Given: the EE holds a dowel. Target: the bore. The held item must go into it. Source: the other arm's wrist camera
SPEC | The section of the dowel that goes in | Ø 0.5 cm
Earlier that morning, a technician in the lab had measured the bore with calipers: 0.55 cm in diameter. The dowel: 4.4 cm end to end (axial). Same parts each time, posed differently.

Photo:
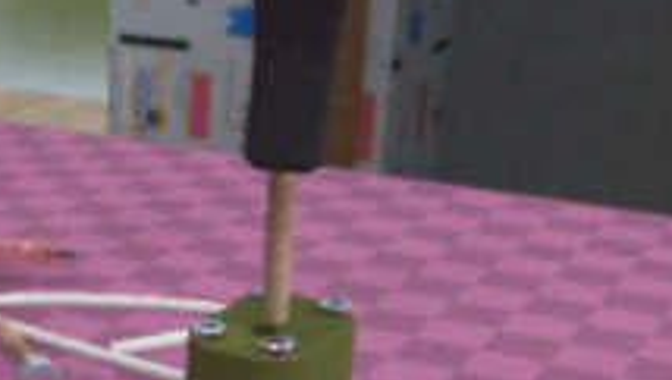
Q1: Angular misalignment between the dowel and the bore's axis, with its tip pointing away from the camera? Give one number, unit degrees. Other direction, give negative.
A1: 0
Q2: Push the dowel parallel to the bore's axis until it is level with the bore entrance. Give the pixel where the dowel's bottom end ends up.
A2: (273, 325)
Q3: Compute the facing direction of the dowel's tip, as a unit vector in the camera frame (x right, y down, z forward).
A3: [0.01, 0.94, 0.34]

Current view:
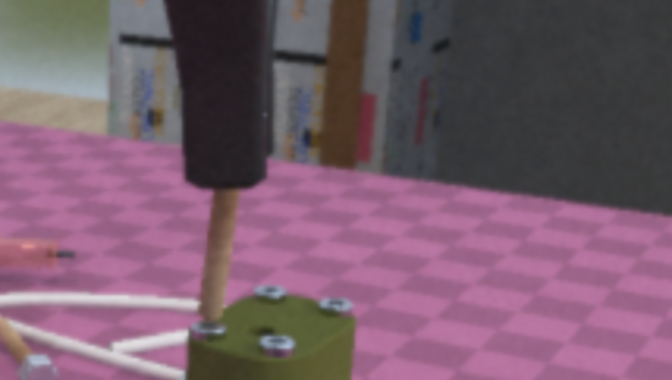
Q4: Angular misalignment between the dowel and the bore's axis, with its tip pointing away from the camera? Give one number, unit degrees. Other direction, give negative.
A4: 12
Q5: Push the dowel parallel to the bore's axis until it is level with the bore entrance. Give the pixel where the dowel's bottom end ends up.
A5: (209, 320)
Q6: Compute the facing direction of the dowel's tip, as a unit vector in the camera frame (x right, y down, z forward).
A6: [-0.05, 0.84, 0.55]

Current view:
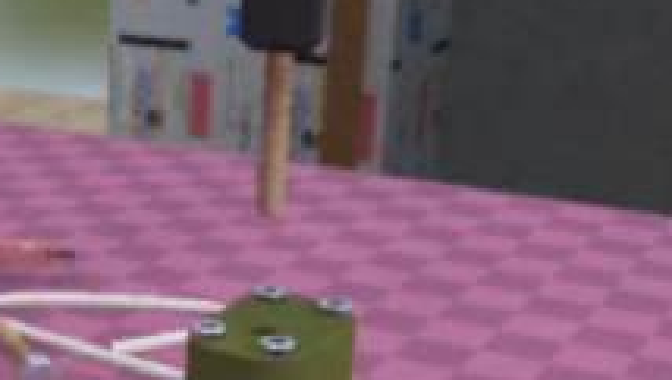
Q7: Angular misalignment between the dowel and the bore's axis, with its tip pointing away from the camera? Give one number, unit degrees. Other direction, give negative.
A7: 0
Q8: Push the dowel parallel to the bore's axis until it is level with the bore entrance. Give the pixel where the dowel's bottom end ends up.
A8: (261, 330)
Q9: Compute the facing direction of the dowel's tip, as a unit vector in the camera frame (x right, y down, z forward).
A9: [-0.01, 0.94, 0.35]

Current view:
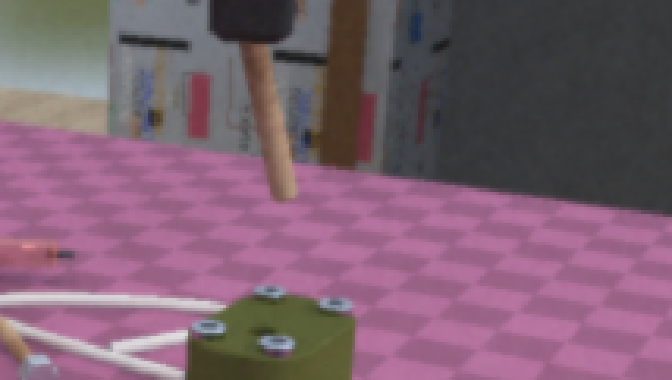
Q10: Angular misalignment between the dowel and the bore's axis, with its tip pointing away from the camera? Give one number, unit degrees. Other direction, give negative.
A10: 4
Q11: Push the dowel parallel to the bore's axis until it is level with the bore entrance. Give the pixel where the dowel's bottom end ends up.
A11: (276, 331)
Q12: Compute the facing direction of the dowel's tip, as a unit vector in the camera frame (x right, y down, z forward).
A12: [0.26, 0.90, 0.36]

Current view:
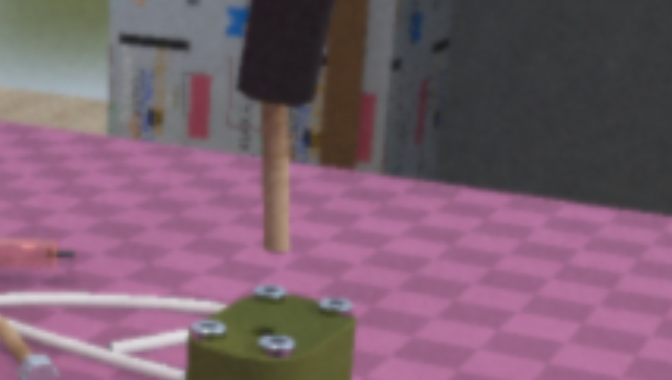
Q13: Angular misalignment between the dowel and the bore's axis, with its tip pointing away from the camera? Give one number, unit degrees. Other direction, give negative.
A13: -2
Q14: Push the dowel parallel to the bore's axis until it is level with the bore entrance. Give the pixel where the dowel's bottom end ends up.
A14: (272, 315)
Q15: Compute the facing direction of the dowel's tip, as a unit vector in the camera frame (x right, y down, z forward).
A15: [0.07, 0.95, 0.30]

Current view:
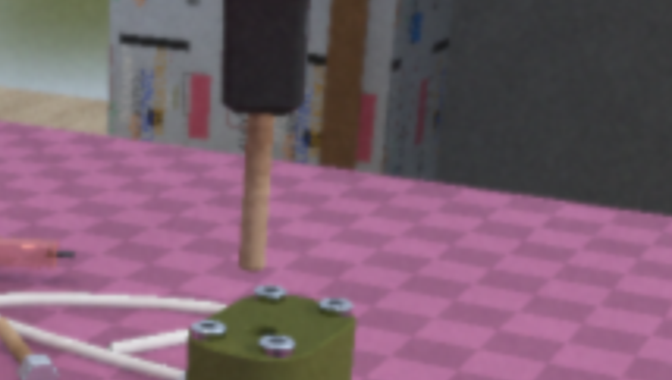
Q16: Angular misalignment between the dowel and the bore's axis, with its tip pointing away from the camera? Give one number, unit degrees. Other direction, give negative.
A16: -1
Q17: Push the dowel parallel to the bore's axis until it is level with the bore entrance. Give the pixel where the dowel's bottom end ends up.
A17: (247, 326)
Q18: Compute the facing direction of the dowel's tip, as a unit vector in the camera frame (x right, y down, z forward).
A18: [-0.01, 0.95, 0.32]

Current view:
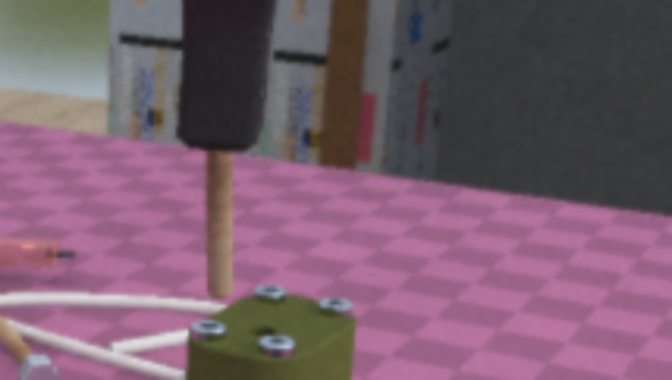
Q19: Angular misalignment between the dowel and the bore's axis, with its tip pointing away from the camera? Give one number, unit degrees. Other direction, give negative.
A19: 7
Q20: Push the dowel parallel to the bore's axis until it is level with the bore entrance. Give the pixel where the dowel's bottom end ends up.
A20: (218, 322)
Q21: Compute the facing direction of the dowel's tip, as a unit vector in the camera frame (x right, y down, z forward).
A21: [0.07, 0.89, 0.45]
